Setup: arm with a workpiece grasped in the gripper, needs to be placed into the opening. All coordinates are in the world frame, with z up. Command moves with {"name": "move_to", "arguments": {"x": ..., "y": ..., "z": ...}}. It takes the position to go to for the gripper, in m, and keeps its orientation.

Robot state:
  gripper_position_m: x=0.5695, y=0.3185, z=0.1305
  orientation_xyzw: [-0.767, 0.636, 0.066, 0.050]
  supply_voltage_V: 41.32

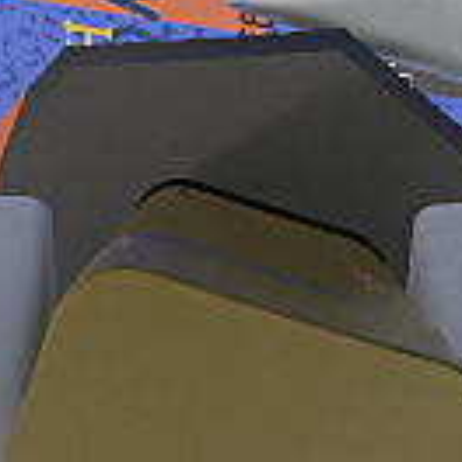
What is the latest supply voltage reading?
41.32 V
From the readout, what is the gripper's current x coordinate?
0.5695 m
